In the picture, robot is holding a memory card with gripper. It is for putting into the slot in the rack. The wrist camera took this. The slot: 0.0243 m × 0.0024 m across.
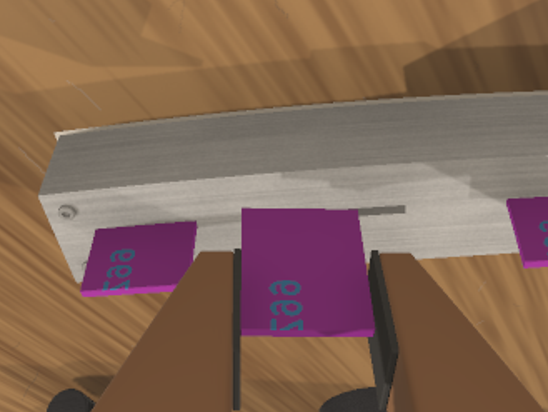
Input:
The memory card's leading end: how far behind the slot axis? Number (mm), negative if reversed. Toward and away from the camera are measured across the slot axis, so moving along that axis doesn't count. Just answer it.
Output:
-9

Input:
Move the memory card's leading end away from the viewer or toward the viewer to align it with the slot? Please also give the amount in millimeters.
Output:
away, 9 mm

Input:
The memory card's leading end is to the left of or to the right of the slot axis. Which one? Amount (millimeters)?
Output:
left, 11 mm

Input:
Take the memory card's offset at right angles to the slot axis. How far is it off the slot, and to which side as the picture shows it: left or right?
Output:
11 mm to the left

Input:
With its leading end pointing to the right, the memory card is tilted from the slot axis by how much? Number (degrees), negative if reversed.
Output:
-3

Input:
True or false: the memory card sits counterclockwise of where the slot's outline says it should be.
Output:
False.

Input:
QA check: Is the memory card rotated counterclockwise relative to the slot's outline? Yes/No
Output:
No
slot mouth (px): (351, 212)
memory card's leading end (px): (299, 211)
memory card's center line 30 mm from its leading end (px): (307, 324)
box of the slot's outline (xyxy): [296, 205, 405, 220]
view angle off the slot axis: 43°
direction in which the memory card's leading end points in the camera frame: [0.00, -0.74, 0.67]
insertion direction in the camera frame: [0.04, -0.75, 0.67]
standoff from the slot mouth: 9 mm
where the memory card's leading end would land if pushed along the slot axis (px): (299, 182)
